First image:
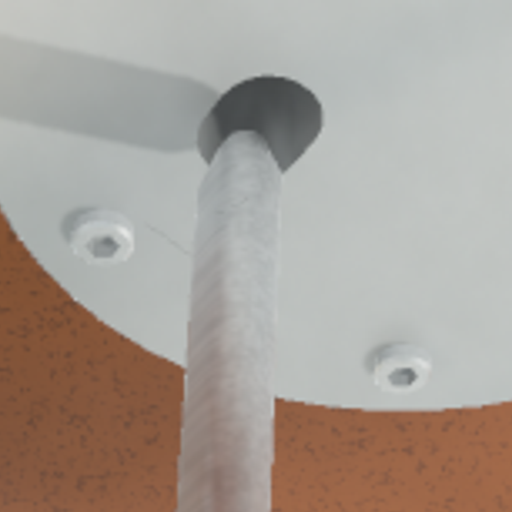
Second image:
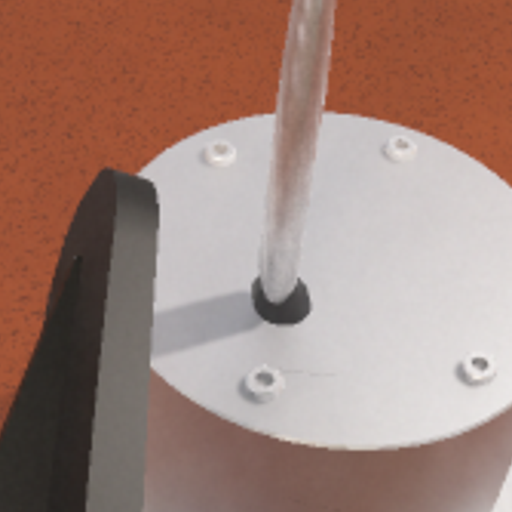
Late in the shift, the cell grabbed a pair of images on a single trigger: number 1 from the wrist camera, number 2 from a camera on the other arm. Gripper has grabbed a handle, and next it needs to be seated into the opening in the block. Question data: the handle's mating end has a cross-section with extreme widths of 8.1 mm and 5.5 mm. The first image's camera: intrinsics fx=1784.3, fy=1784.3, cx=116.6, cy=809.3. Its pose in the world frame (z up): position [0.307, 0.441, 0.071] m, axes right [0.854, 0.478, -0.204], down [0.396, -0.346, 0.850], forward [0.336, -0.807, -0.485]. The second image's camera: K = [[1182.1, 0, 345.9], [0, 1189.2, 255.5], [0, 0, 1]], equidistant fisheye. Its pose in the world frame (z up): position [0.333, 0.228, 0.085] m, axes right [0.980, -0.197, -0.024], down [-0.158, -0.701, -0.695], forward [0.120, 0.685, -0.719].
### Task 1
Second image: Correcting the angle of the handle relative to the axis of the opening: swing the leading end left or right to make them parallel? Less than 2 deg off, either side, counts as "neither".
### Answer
neither
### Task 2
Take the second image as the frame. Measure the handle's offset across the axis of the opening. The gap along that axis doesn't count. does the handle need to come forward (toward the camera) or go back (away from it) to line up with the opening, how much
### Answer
back, 1 mm
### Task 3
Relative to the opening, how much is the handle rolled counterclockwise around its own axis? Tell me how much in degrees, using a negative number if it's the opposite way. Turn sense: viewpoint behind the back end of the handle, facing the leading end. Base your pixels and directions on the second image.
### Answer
0
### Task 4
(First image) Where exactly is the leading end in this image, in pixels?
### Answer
[240, 151]
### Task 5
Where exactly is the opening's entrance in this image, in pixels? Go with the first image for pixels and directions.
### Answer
[259, 130]
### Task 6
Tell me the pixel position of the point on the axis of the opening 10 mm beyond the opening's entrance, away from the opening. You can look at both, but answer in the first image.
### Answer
[255, 224]
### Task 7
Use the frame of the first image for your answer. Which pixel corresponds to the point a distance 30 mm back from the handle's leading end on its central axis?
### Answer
[225, 456]
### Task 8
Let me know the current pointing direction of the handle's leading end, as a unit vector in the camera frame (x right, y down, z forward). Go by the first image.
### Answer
[0.07, -0.90, 0.42]
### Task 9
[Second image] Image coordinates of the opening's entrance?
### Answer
[280, 297]
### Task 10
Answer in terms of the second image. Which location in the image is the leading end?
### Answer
[275, 291]
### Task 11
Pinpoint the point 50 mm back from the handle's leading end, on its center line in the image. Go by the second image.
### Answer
[313, 9]
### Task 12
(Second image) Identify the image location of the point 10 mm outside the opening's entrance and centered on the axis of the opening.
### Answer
[287, 250]
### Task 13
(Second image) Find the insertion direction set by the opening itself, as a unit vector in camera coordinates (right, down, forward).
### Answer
[-0.13, 0.71, 0.69]
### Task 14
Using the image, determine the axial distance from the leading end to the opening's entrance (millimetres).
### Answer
2 mm
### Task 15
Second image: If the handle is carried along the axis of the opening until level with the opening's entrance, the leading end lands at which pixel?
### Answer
[273, 302]
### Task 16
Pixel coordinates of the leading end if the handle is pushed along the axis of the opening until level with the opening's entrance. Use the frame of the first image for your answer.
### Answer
[241, 130]
